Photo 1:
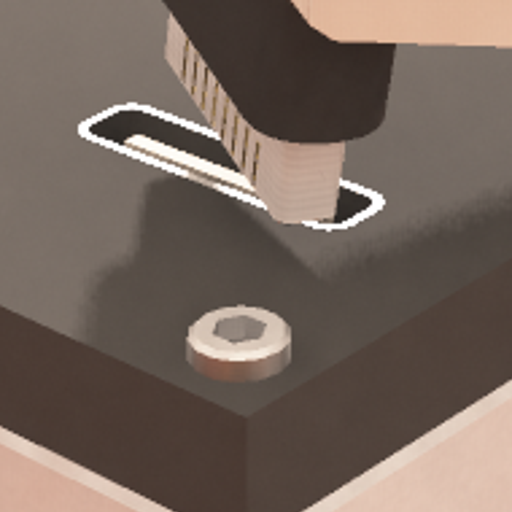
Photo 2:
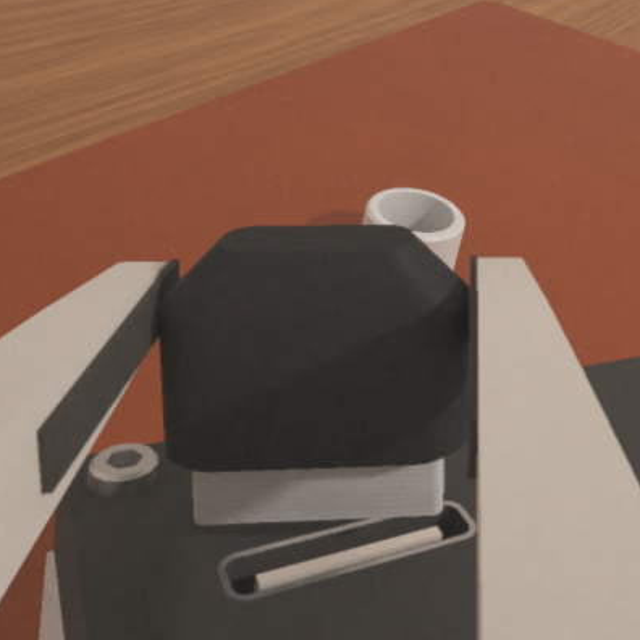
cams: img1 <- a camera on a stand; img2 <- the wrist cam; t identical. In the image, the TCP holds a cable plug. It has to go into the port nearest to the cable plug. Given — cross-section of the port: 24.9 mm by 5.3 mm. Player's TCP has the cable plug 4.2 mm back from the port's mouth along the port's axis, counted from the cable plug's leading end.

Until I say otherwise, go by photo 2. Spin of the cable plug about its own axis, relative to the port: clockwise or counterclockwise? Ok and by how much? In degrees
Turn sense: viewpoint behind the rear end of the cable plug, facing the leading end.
27° clockwise

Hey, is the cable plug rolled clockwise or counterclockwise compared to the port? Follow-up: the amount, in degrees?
27° clockwise
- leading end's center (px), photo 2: [322, 506]
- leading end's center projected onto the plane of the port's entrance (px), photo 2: [317, 545]
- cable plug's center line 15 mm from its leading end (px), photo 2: [320, 369]
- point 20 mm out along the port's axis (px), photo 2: [377, 359]

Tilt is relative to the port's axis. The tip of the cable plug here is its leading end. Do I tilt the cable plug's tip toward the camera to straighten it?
Yes.
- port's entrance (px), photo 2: [354, 546]
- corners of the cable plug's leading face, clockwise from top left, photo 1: [161, 54], [219, 46], [339, 219], [277, 228]
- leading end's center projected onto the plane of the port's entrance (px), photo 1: [246, 185]
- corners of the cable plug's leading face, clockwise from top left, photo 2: [205, 494], [443, 486], [442, 517], [191, 527]

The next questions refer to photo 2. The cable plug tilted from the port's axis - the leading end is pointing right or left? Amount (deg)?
7° right
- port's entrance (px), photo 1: [226, 164]
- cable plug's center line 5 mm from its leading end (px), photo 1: [254, 73]
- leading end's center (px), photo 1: [246, 133]
